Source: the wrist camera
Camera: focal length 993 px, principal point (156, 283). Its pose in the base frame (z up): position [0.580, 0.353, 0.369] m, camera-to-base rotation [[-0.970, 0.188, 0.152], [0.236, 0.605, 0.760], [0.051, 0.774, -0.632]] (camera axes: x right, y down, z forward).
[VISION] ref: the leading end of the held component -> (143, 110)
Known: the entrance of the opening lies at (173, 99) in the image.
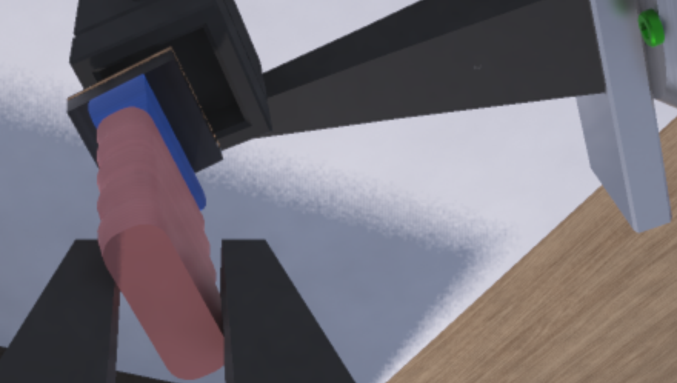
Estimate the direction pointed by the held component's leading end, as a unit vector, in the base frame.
[0.09, 0.35, -0.93]
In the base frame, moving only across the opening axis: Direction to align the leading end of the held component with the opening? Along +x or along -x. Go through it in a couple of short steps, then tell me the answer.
Move right ≈ 4.2 mm, along [-0.97, 0.23, 0.05]
Move to the far side ≈ -1.0 mm, along [0.24, 0.95, 0.21]
x: 4.2 × -0.97 + -1.0 × 0.24 = -4.3 mm
=> -x
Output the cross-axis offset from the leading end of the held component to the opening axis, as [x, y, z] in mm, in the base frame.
[-4.3, 0.1, 0.0]
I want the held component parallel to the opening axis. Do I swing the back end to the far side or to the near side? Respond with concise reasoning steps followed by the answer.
Leading end at (143, 110)
50 mm back along its center line: (165, 288)
If it were straight, that would be at (137, 356)
The difference has a component of 62.8 px to the near side
At about 7.73 px/mm, that's 62.8 / 7.73 = 8.1 mm
Its back end leans asin(8.1 / 50) = 9° that way, so its leading end points to the far side
=> Far side
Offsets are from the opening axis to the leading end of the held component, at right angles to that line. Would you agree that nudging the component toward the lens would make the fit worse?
No
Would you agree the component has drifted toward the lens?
No
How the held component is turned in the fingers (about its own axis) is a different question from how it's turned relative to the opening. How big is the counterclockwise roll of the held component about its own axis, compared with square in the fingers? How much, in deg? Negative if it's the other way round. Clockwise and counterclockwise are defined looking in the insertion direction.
26
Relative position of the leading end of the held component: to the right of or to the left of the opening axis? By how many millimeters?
Left, 4.2 mm
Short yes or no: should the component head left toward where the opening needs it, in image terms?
No
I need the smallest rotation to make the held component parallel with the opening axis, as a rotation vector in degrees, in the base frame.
[-8, 5, 1]
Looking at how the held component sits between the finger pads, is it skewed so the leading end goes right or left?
Left
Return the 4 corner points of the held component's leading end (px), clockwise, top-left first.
(90, 94), (161, 58), (194, 126), (126, 159)
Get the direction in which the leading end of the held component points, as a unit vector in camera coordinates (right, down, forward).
[-0.06, -0.49, 0.87]
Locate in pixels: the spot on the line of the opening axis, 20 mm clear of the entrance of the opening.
(175, 176)
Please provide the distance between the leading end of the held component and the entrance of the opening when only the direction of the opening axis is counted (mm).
1.5 mm
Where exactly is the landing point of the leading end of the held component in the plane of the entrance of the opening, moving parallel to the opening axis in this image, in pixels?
(143, 105)
